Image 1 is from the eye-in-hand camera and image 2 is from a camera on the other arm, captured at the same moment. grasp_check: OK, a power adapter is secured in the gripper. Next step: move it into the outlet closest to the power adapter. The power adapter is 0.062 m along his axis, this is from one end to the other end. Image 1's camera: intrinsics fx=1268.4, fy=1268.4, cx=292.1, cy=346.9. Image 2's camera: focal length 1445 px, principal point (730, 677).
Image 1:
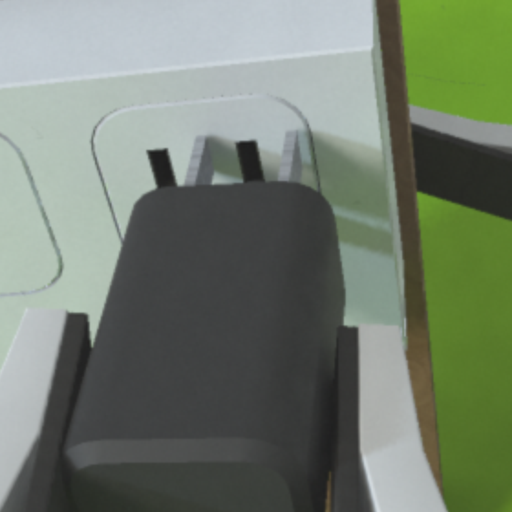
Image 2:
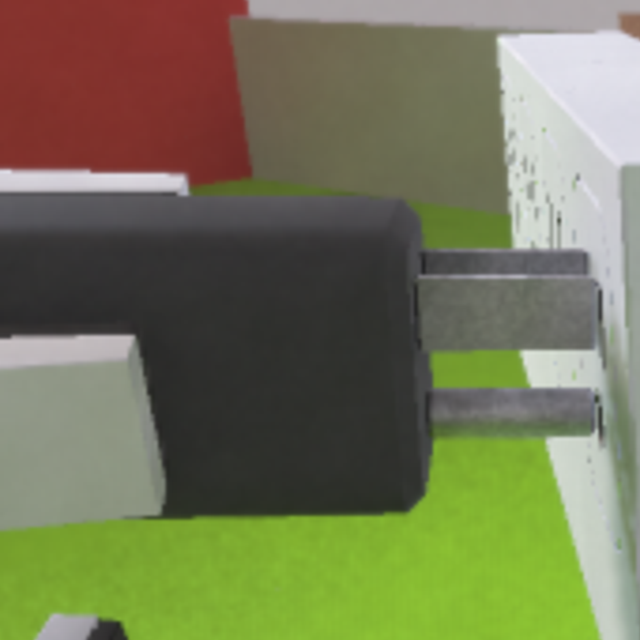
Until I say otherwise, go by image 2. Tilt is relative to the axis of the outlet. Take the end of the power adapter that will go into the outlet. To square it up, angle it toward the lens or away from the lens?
Away from the lens

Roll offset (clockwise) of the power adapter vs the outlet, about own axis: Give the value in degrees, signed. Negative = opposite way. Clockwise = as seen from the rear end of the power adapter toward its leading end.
0

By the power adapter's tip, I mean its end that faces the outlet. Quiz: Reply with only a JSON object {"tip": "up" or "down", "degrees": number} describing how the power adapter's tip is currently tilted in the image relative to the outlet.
{"tip": "down", "degrees": 3}

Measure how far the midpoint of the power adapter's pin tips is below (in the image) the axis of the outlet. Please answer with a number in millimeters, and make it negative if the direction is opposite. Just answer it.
-1

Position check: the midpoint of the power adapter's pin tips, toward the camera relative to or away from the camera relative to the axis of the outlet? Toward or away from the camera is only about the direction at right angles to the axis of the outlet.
Toward

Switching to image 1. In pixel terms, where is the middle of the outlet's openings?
(213, 194)

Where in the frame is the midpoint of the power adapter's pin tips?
(255, 179)

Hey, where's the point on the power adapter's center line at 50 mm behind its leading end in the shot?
(205, 445)

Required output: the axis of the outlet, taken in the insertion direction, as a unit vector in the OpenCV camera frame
[0.03, -0.73, 0.68]

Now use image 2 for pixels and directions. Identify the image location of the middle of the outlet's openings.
(596, 362)

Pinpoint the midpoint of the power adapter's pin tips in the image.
(593, 351)

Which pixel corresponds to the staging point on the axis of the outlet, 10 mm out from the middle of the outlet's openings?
(495, 368)

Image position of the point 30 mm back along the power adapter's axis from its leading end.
(267, 353)

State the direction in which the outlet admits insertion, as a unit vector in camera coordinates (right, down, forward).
[0.98, -0.10, 0.17]

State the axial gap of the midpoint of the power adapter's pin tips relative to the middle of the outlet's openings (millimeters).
1 mm

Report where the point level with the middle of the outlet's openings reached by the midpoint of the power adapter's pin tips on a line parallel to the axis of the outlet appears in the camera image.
(603, 351)

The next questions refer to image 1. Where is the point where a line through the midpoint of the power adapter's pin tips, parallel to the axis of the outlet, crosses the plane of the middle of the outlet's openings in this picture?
(255, 175)

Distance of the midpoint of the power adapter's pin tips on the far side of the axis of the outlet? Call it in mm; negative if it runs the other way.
-4
